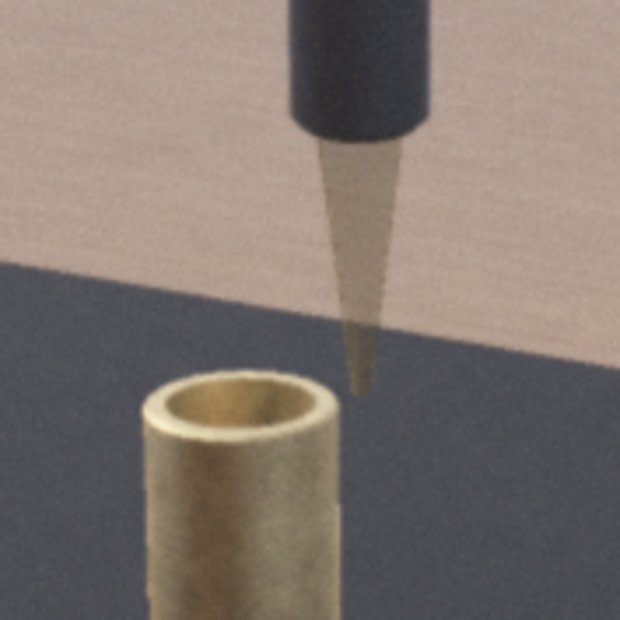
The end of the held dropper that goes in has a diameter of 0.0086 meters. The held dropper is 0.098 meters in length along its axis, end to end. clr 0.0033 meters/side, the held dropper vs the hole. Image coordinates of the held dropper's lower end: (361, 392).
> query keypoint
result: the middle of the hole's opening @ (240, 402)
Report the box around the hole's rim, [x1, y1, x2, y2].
[164, 377, 316, 429]
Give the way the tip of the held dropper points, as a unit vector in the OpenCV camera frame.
[0.00, 0.91, 0.42]
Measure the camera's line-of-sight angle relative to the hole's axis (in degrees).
70°
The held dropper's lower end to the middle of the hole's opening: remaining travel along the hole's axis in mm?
1 mm
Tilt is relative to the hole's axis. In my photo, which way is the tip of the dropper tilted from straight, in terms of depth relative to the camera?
Away from the camera
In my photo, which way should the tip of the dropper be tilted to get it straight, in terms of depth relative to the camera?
Toward the camera
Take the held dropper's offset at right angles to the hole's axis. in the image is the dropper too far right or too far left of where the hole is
too far right
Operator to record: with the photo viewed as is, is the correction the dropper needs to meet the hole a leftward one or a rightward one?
Leftward
